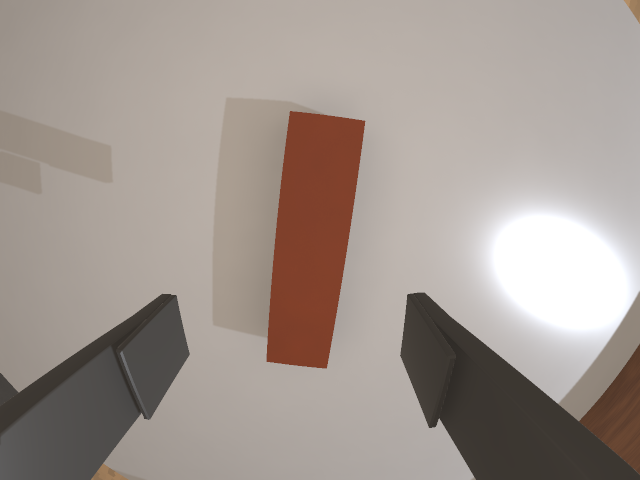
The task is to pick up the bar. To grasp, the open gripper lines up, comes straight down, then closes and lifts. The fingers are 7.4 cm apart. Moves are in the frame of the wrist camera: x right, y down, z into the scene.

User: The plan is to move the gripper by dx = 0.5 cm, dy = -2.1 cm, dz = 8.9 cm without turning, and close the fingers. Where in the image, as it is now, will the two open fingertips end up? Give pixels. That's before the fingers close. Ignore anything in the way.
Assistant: [252, 253] and [372, 251]

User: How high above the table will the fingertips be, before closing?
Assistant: 2.2 cm

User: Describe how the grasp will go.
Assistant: It's held firmly, and lifts cleanly.

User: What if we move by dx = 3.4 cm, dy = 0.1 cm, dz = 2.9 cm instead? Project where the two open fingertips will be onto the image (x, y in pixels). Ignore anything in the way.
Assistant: [290, 313] and [458, 306]
